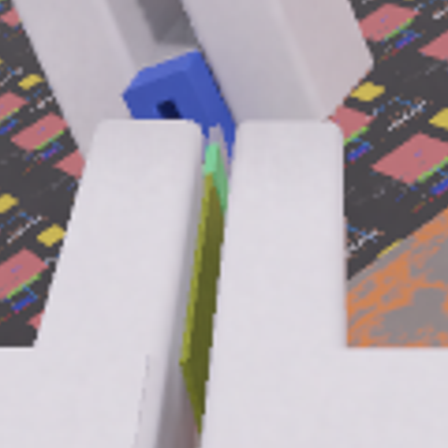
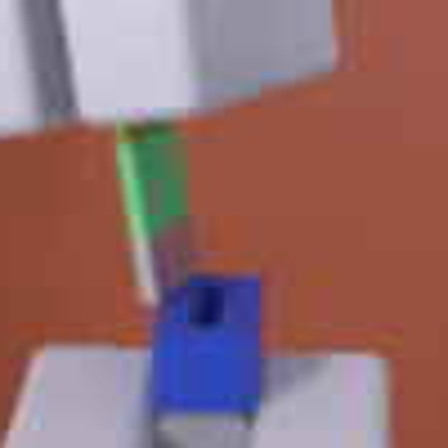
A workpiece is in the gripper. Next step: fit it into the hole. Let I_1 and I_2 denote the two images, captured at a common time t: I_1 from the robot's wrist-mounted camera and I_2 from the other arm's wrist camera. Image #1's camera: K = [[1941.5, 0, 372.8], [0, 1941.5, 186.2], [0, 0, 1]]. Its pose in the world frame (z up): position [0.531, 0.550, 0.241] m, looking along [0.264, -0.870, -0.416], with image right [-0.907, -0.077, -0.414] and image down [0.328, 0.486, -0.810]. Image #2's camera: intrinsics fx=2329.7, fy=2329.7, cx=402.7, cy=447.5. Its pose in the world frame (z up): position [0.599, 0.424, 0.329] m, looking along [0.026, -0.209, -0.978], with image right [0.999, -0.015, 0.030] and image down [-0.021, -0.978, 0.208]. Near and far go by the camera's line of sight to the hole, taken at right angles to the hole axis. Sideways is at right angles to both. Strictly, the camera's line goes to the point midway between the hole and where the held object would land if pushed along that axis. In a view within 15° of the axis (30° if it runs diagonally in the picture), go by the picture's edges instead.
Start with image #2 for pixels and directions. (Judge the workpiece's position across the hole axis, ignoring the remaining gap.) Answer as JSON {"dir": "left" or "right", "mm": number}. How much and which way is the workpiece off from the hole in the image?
{"dir": "left", "mm": 2.4}

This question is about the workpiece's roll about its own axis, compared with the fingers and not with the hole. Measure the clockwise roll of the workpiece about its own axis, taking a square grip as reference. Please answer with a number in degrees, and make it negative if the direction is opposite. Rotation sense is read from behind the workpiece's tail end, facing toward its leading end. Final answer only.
-12.4

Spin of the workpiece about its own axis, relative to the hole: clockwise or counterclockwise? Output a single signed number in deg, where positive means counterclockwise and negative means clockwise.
-12.0

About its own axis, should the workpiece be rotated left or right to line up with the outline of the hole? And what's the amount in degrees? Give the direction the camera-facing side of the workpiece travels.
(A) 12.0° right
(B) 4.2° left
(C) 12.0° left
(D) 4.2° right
A

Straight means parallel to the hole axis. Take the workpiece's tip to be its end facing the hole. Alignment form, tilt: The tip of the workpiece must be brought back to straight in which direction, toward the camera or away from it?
The tip must be brought back 4.6° away from the camera.

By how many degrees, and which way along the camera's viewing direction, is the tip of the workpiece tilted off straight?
4.6° toward the camera

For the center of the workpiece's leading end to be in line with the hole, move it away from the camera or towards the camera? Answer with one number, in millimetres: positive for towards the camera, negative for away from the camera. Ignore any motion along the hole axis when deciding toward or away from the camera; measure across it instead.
2.9
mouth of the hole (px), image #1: (190, 159)
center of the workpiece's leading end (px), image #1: (228, 178)
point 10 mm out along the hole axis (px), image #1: (160, 207)
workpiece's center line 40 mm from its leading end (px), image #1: (201, 416)
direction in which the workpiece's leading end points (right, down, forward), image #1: [-0.02, -0.41, 0.91]
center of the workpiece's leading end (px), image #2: (172, 286)
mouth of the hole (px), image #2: (210, 303)
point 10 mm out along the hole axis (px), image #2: (211, 150)
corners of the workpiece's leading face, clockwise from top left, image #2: (143, 302), (187, 271), (200, 270), (157, 301)
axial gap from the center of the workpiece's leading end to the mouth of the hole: 0.4 mm
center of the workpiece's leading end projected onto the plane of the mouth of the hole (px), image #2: (172, 291)
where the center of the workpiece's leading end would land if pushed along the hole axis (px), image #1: (229, 176)
